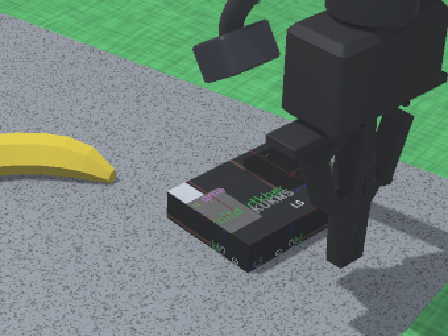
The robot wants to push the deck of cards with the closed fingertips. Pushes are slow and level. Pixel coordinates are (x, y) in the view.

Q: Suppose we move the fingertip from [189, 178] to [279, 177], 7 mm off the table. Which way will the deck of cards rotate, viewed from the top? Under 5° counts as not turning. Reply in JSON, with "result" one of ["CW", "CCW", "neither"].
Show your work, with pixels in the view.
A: In the view, it goes mostly right.
The center of mass is at [266, 199].
The push's line passes above the center of mass.
Pushing right, above the center of mass, turns it clockwise.
Answer: {"result": "CW"}
